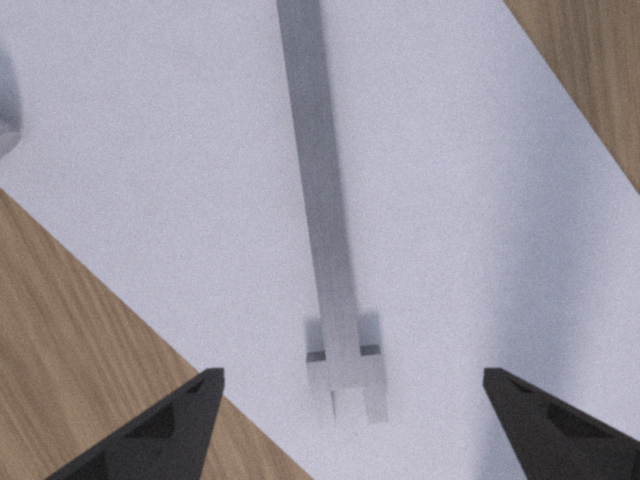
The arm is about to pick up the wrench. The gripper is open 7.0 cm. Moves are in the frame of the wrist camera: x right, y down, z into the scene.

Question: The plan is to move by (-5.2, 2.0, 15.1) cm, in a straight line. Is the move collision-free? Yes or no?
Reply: Yes

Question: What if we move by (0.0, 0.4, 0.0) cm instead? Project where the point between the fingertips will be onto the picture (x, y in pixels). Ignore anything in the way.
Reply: (354, 390)

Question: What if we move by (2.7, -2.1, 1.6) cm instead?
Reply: (439, 292)

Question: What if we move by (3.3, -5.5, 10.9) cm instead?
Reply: (402, 205)

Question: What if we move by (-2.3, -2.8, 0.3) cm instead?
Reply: (270, 272)

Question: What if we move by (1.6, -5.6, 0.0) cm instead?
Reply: (413, 170)

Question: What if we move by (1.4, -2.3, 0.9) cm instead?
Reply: (399, 287)

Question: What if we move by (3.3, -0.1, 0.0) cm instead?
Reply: (474, 371)

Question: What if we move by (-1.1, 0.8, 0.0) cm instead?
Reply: (314, 407)
